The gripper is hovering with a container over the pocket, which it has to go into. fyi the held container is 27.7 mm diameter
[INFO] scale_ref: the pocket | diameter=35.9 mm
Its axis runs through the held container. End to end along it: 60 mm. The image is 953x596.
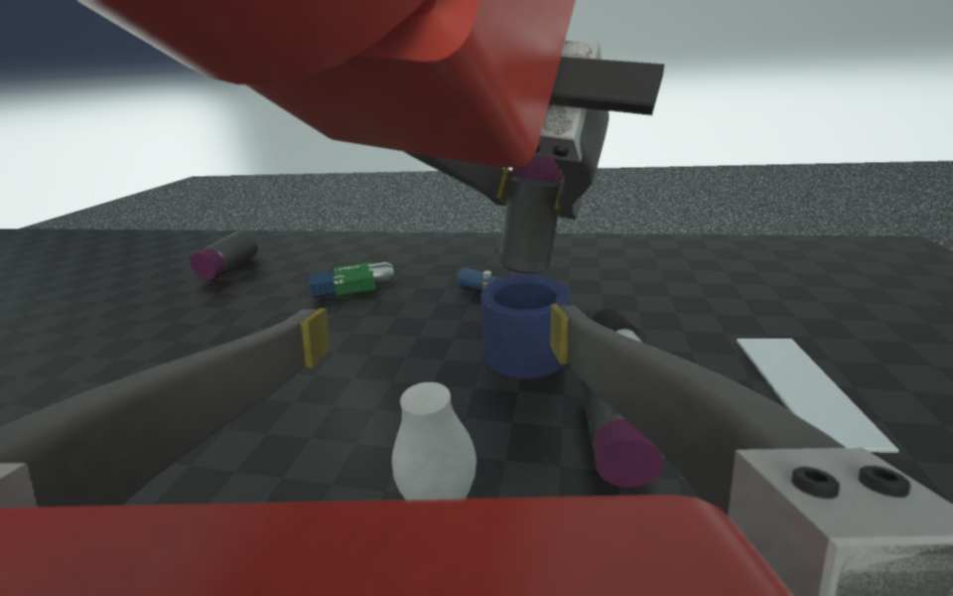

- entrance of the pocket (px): (525, 293)
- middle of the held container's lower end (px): (523, 266)
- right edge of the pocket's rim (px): (556, 292)
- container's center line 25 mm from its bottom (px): (530, 221)
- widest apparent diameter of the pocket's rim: 62 px
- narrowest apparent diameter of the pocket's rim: 28 px
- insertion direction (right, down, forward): [0.06, 0.89, 0.45]
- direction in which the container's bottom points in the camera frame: [-0.10, 0.91, 0.40]
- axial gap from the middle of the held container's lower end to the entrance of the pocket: 19.4 mm
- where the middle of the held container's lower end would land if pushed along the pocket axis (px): (524, 297)
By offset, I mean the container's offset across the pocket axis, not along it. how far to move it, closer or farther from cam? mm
farther, 6.1 mm
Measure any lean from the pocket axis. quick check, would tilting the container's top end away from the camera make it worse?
yes
